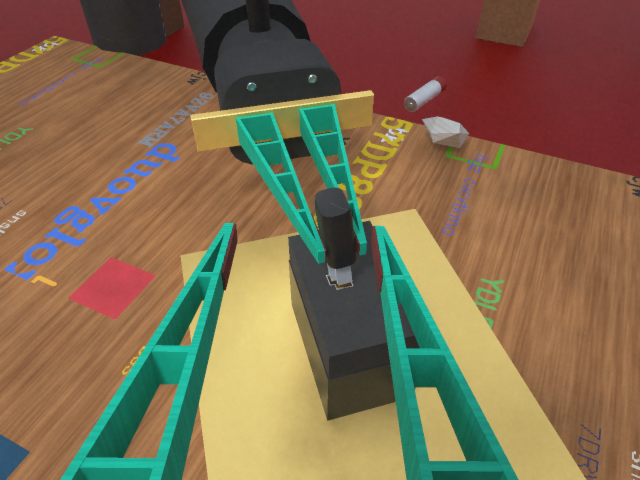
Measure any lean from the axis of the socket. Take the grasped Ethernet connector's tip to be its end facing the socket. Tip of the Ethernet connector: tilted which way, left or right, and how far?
6° to the right

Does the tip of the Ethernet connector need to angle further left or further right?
Further left

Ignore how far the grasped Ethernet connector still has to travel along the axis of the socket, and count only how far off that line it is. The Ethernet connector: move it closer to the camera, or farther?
Farther

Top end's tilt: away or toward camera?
toward

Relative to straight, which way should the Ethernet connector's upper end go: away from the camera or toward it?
Its upper end should go away from the camera.
